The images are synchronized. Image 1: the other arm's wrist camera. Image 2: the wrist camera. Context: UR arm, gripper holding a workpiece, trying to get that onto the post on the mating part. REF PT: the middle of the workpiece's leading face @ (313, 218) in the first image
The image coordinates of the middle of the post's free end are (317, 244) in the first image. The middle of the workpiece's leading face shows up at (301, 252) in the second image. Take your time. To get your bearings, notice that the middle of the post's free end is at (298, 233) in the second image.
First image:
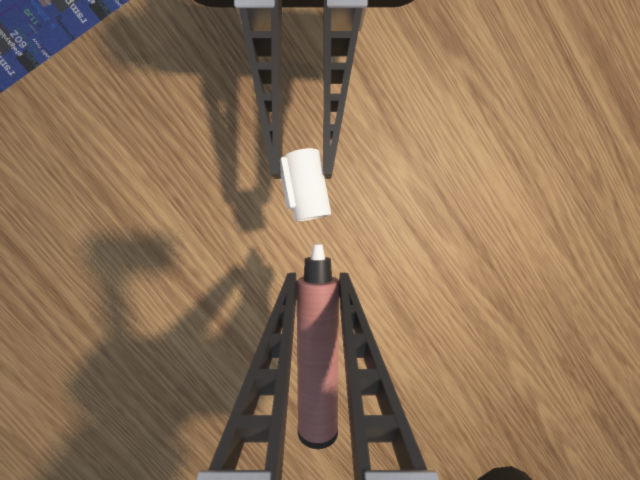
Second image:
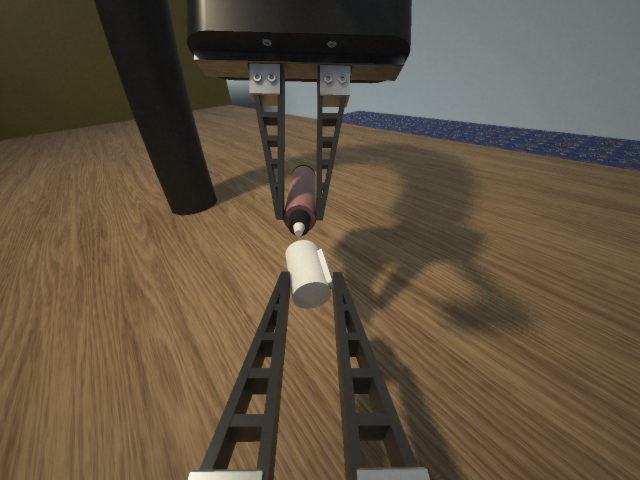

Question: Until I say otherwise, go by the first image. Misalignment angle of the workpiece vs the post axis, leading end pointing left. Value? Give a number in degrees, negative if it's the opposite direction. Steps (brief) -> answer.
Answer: Leading end at (313, 218)
20 mm back along its center line: (305, 175)
If it were straight, that would be at (313, 174)
The difference has a component of 8.0 px left
At about 2.18 px/mm, that's 8.0 / 2.18 = 3.7 mm
Its back end leans asin(3.7 / 20) = 11° that way, so its leading end points right
Final answer: -11

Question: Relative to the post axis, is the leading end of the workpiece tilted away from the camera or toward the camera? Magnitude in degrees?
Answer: toward, 6°

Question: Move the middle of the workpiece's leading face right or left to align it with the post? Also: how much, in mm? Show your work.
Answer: Leading end at (313, 218), post at (317, 244)
Gap along the axis ≈ 11.7 mm
Pushed straight on, it lands at (313, 243)
Its miss has a component of 4.6 px left
Scale that way ≈ 2.16 px/mm
Offset = 4.6 / 2.16 = 2.1 mm
Final answer: right, 2.1 mm

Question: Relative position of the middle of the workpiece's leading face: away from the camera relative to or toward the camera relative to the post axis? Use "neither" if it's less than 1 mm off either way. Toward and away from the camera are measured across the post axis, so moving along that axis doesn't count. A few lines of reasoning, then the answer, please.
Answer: The first image: leading end at (313, 218), post at (317, 244)
The second image: leading end at (301, 252), post at (298, 233)
Let g be the gap along the axis, d the offset away from the first image's camera, and s the offset to the right in the first image
s ≈ -2.1 mm
In the first image it looks 12.2 mm out along the axis: 0.99 g + 0.13 d = 12.2
In the second image it looks 10.0 mm out along the axis: 0.51 g + 0.85 d + 0.09 s = 10.0
Solving: g = 11.7 mm, d = 5.0 mm
Final answer: away
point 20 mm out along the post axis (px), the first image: (317, 199)
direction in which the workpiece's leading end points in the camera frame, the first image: [0.18, 0.98, 0.03]
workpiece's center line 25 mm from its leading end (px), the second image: (310, 288)
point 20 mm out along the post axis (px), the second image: (296, 254)
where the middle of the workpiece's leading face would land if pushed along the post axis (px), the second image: (302, 240)

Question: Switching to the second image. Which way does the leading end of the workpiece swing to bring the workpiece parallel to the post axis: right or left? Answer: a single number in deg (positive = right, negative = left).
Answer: 11

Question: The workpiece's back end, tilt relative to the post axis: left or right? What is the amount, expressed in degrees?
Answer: right, 11°
